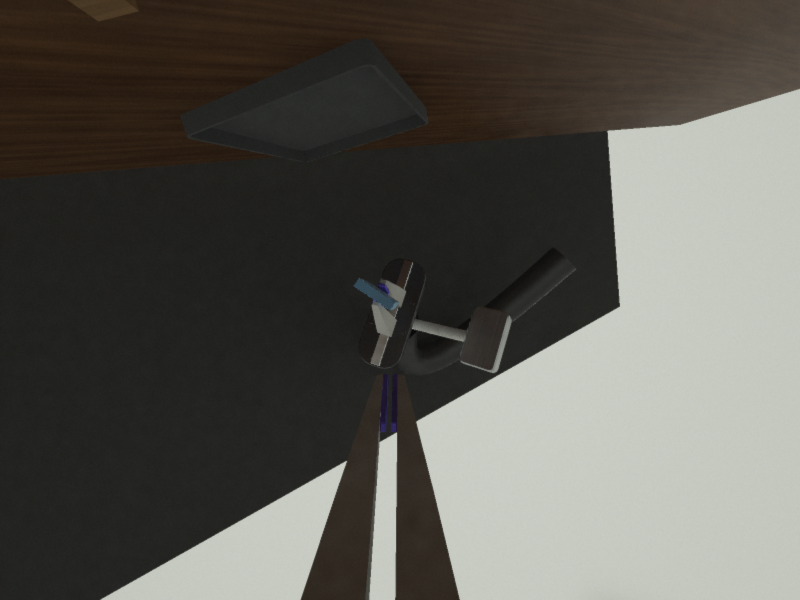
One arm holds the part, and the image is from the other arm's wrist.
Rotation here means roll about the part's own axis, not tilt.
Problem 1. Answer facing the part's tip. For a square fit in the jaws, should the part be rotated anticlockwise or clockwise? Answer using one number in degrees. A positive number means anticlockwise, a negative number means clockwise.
16
